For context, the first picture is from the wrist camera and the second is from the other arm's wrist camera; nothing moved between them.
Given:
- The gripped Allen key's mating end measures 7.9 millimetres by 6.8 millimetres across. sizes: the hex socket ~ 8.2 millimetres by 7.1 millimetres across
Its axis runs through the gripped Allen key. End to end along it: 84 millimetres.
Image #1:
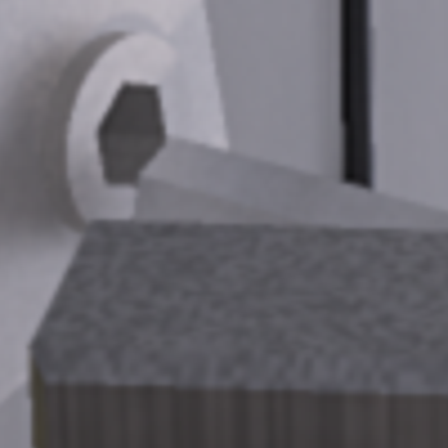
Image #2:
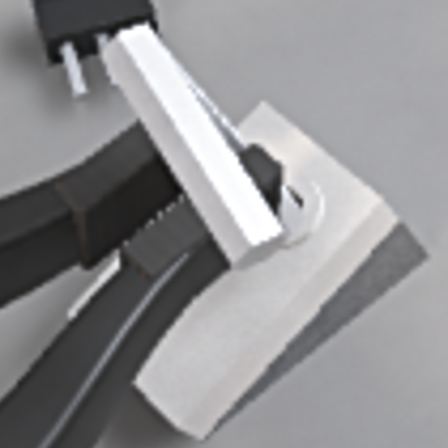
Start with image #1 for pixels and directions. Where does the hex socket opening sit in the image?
[132, 134]
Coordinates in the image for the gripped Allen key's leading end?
[160, 188]
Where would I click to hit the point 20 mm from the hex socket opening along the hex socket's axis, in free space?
[367, 157]
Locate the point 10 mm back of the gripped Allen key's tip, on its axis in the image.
[279, 223]
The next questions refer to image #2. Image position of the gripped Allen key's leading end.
[283, 218]
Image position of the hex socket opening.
[282, 207]
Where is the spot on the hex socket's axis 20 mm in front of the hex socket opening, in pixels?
[242, 167]
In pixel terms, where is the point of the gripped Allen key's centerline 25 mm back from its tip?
[249, 182]
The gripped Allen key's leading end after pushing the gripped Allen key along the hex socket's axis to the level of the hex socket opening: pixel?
[288, 224]
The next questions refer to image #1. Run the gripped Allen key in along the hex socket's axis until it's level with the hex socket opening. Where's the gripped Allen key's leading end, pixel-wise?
[126, 185]
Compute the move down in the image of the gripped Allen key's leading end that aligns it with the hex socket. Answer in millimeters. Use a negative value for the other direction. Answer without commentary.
-3.5
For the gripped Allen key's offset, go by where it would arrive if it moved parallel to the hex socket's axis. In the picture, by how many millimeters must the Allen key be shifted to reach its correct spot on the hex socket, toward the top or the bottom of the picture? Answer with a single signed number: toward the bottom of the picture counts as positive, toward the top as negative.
-3.5 mm
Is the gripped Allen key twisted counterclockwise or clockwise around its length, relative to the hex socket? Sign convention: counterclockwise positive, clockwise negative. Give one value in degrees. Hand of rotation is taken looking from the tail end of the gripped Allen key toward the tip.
-14
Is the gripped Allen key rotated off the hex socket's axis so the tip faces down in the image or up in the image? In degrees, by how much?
8° up
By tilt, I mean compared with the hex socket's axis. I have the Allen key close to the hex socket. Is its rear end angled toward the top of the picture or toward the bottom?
Bottom
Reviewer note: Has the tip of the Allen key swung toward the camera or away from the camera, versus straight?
The tip has swung 5° toward the camera.
